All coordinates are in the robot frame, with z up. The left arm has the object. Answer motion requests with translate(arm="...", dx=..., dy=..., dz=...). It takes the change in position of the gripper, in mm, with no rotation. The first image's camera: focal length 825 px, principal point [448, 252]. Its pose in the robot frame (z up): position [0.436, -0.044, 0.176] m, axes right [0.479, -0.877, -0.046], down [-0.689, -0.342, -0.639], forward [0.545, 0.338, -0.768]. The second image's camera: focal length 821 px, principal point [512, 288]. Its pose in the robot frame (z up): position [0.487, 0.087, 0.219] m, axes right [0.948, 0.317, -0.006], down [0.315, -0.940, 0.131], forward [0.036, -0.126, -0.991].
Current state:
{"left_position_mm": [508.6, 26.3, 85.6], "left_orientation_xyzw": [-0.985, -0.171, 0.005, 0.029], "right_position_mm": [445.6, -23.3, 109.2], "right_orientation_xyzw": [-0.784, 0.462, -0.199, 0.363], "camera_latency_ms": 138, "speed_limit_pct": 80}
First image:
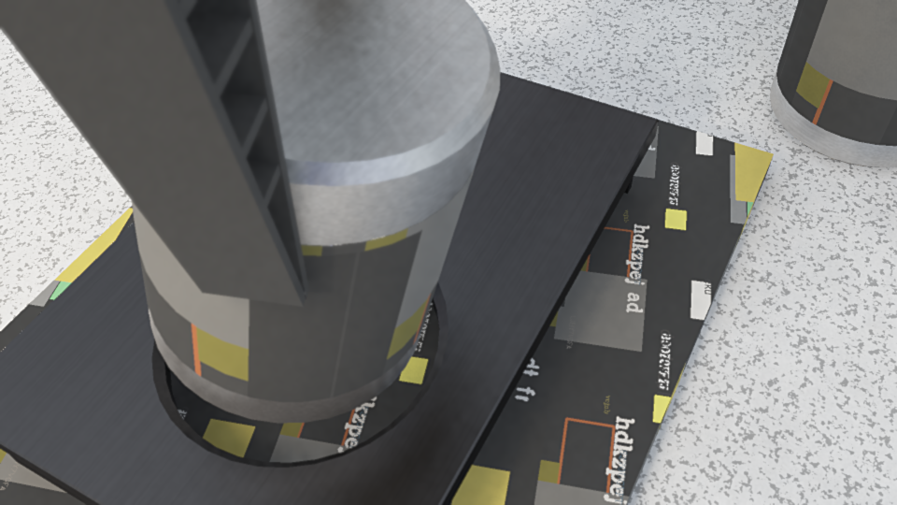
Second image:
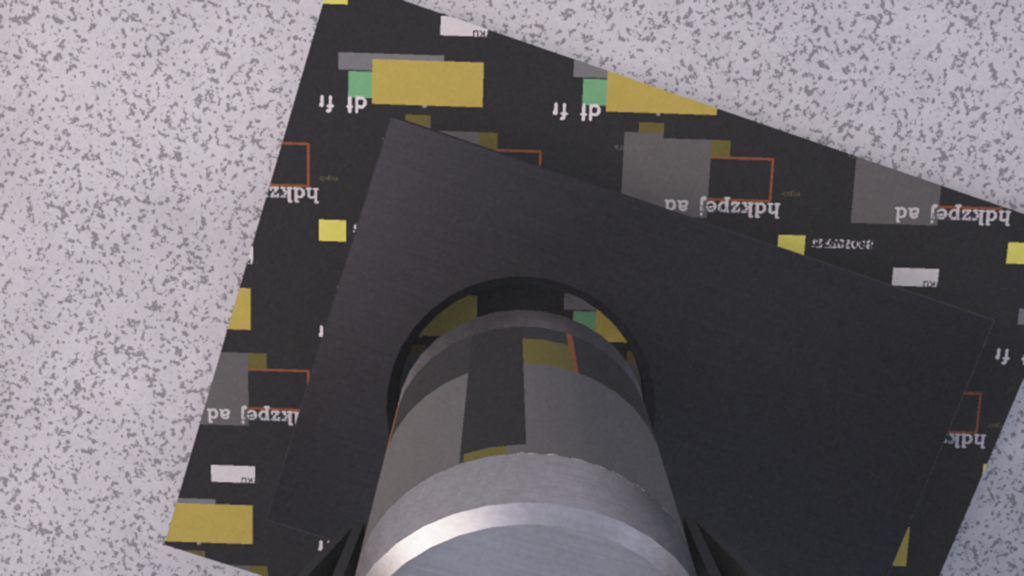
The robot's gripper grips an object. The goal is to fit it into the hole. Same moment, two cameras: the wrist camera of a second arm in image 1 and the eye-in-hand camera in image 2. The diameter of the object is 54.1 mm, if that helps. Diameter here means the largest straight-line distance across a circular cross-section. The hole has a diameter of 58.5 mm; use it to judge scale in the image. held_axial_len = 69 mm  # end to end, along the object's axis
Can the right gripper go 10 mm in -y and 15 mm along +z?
translate(arm="right", dx=0.0, dy=-10.0, dz=15.0)
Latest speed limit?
80%
